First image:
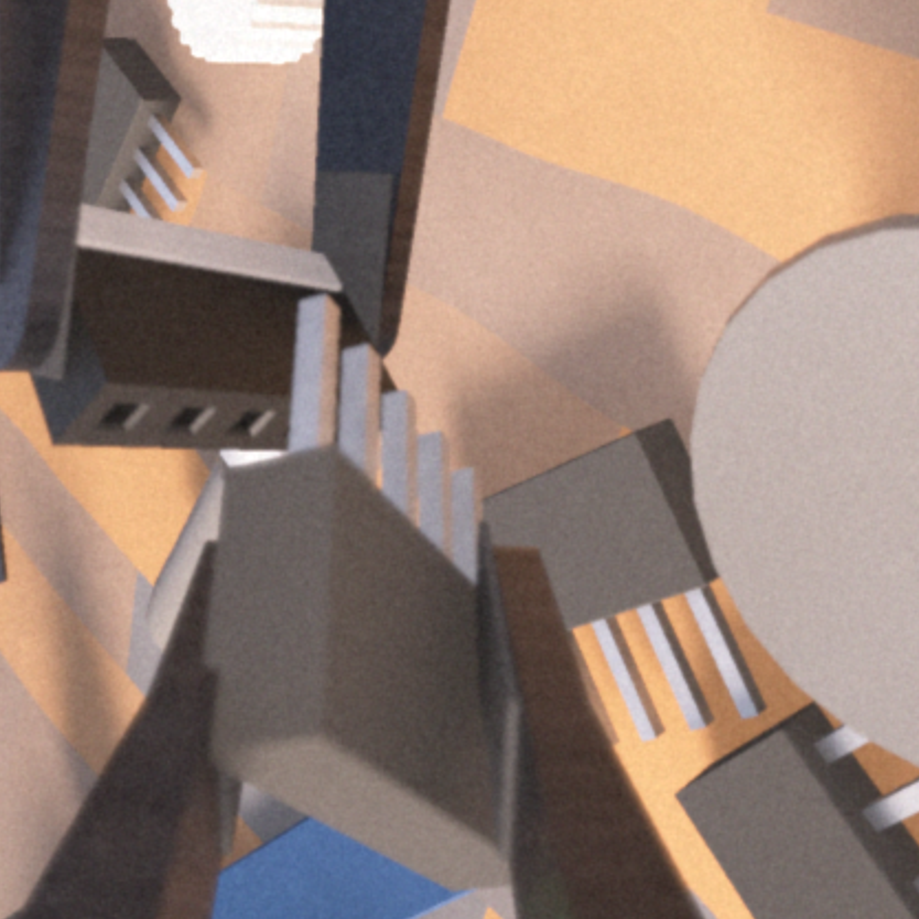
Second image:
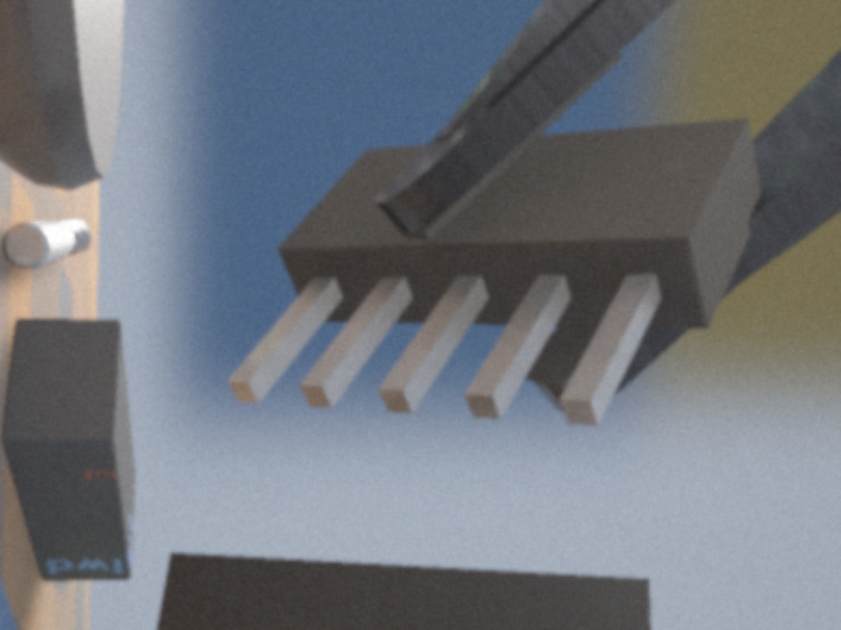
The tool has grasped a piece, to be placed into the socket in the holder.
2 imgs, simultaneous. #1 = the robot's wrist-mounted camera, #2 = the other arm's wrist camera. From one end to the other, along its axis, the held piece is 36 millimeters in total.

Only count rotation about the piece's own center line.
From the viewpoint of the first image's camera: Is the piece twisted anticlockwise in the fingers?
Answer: yes
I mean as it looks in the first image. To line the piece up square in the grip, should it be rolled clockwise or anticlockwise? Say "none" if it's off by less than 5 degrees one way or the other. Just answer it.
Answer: clockwise
